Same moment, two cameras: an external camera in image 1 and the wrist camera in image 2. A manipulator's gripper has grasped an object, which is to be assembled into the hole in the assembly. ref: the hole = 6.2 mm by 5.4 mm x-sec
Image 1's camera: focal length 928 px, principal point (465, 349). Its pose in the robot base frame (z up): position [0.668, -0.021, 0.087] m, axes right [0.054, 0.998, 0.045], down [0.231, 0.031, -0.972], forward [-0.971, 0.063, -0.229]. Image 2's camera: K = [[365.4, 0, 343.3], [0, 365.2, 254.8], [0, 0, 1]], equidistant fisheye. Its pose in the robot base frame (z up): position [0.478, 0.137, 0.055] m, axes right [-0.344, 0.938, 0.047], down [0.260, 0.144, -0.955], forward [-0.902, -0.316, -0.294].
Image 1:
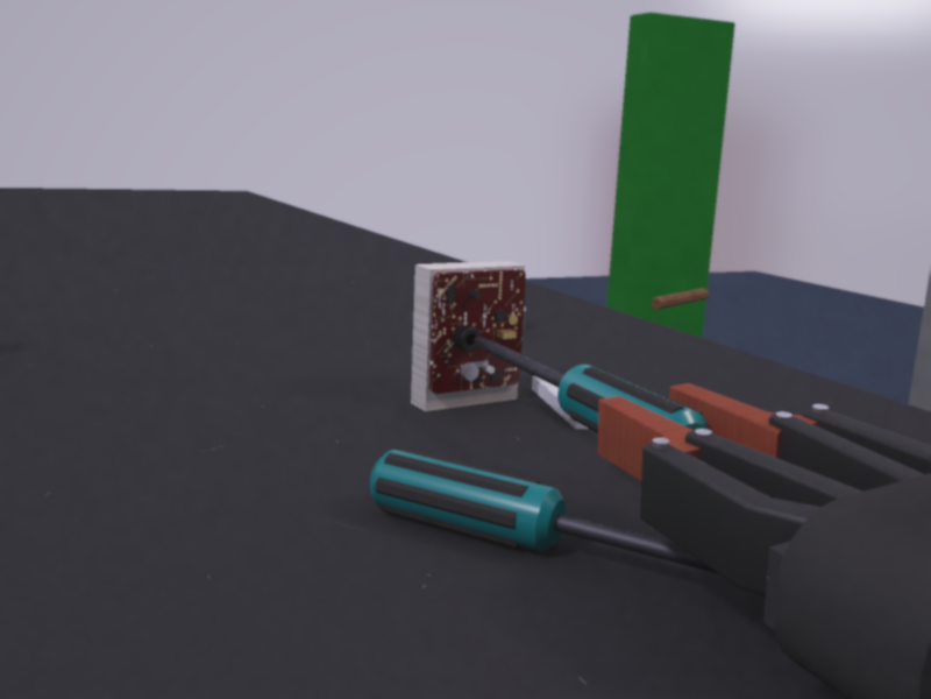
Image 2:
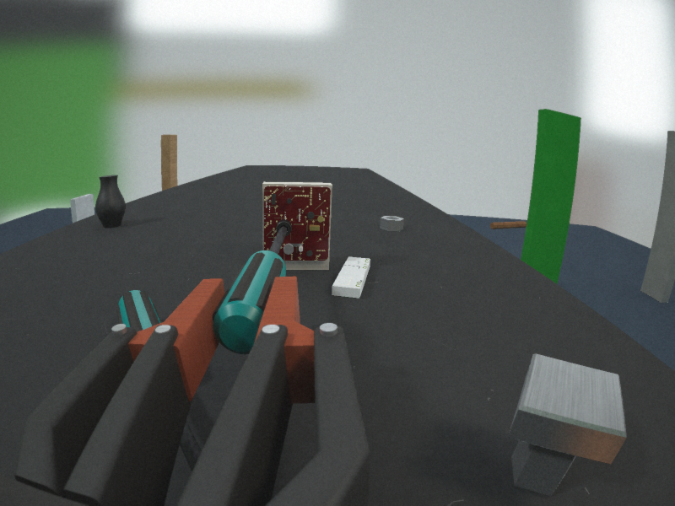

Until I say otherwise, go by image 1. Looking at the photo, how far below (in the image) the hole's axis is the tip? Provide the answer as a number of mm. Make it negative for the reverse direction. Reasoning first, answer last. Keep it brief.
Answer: Tip at (478, 341), hole at (471, 340)
Gap along the axis ≈ 6.4 mm
Pushed straight in, it lands at (471, 338)
Its miss has a component of 1.5 px toward the top of the picture
Scale that way ≈ 2.15 px/mm
Offset = 1.5 / 2.15 = 0.7 mm
=> -0.7
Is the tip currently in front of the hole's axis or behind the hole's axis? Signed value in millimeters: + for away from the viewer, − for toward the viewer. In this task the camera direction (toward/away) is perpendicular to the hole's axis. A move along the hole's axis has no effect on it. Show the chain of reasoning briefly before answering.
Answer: Image 1: tip at (478, 341), hole at (471, 340)
Image 2: tip at (283, 230), hole at (283, 229)
Let g be the gap along the axis, d the offset away from image 1's camera, and s the offset downward in image 1
s ≈ -0.7 mm
In image 1 it looks 3.2 mm out along the axis: 0.56 g + 0.83 d = 3.2
In image 2 it looks -0.2 mm across the axis (right is positive): 0.95 d - 0.32 s = -0.2
Solving: g = 6.4 mm, d = -0.4 mm
=> -0.4
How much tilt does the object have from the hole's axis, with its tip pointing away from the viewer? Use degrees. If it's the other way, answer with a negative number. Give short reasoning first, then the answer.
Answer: Tip at (478, 341)
50 mm back along its center line: (533, 368)
If it were straight, that would be at (542, 366)
The difference has a component of 7.4 px toward the viewer
At about 1.89 px/mm, that's 7.4 / 1.89 = 3.9 mm
Its rear end leans asin(3.9 / 50) = 4° that way, so its tip points away from the viewer
=> 4
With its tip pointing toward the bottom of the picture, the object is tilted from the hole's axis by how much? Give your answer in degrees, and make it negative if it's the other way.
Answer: -2
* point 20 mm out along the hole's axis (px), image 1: (494, 349)
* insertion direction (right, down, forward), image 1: [-0.52, -0.22, 0.83]
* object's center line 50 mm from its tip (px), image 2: (274, 249)
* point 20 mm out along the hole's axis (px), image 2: (283, 235)
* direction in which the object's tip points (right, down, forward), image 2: [-0.05, -0.30, 0.95]
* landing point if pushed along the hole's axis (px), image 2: (283, 228)
